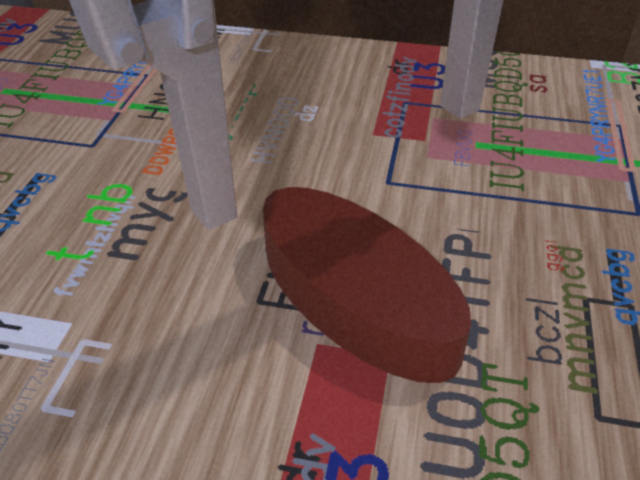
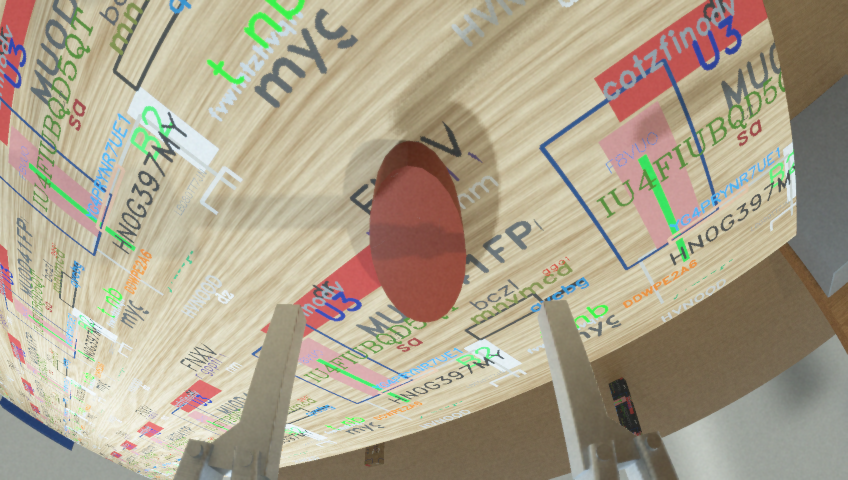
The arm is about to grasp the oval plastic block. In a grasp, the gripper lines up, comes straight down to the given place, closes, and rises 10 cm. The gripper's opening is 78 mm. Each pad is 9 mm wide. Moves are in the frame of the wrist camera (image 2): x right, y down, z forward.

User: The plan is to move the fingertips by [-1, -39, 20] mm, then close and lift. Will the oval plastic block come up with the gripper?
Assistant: Yes.
